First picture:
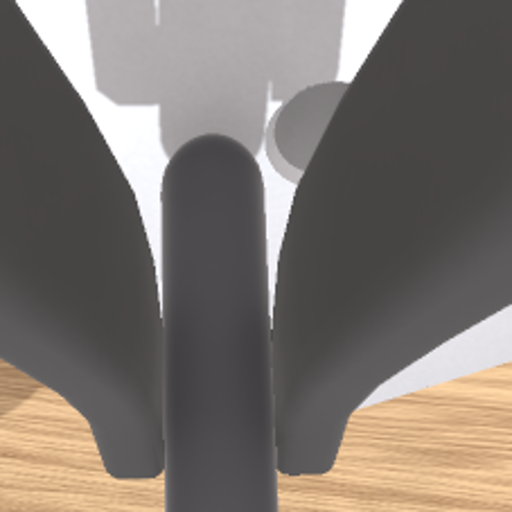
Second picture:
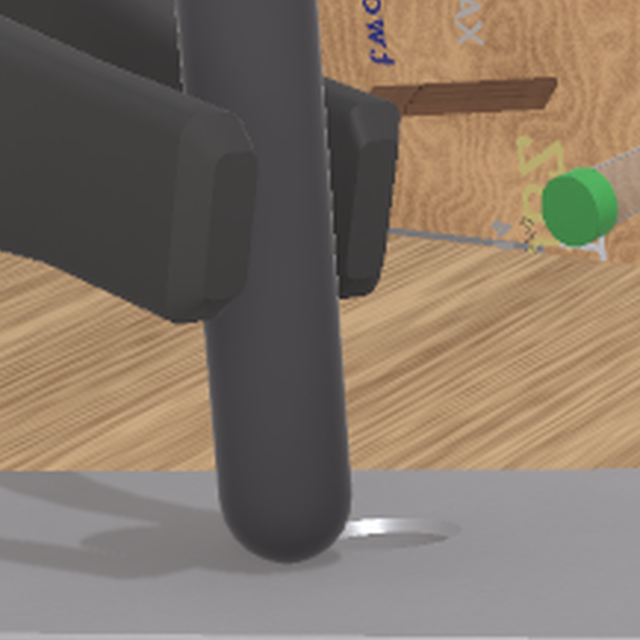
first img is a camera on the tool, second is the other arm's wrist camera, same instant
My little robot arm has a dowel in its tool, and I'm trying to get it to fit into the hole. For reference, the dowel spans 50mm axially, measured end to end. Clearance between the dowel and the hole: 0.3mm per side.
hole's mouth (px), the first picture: (329, 138)
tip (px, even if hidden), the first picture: (211, 152)
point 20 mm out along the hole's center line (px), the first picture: (336, 294)
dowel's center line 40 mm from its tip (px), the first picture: (220, 474)
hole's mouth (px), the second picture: (384, 533)
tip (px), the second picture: (290, 561)
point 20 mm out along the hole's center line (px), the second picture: (367, 307)
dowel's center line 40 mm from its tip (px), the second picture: (252, 71)
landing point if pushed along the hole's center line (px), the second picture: (290, 562)
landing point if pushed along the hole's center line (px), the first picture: (211, 151)
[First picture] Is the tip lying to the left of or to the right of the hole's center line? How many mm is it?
left, 13 mm
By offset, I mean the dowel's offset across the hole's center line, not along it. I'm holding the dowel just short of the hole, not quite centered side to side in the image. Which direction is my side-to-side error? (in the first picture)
Leftward.
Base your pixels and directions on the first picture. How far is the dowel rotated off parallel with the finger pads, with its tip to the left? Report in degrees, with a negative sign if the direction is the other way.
1
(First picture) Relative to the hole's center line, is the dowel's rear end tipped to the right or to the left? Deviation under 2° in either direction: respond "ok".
ok
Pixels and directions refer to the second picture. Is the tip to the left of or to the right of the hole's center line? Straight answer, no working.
left
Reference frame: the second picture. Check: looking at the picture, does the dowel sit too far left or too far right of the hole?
Too far left
